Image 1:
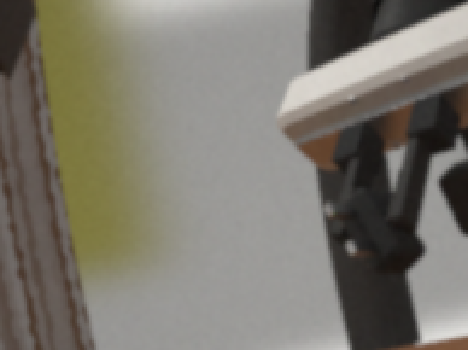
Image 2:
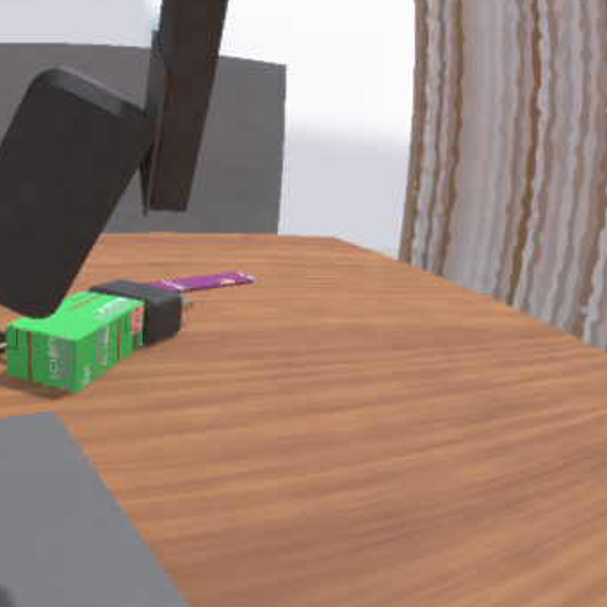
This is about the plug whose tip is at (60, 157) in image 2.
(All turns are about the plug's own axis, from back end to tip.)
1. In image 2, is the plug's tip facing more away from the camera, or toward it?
Away
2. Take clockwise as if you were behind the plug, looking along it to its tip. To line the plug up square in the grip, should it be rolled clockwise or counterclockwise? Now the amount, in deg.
27 degrees counterclockwise
